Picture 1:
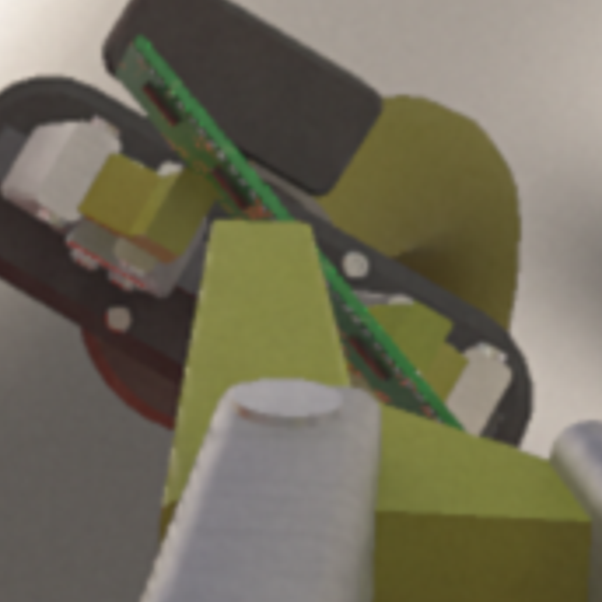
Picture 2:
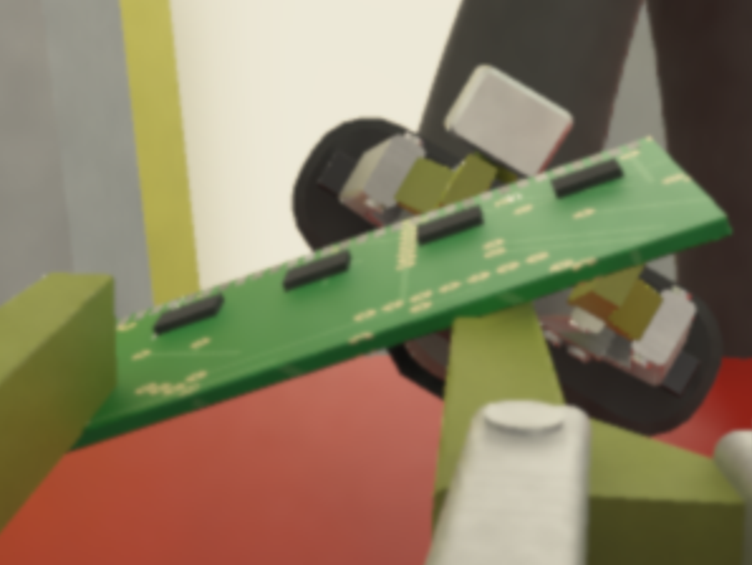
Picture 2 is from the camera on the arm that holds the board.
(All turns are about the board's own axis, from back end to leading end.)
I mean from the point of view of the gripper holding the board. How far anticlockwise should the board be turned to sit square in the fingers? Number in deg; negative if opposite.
-20

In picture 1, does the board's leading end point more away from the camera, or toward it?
Toward

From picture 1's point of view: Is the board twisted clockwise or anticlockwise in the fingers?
Clockwise

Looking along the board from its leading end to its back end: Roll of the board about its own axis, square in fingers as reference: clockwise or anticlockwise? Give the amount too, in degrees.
Clockwise, 20°
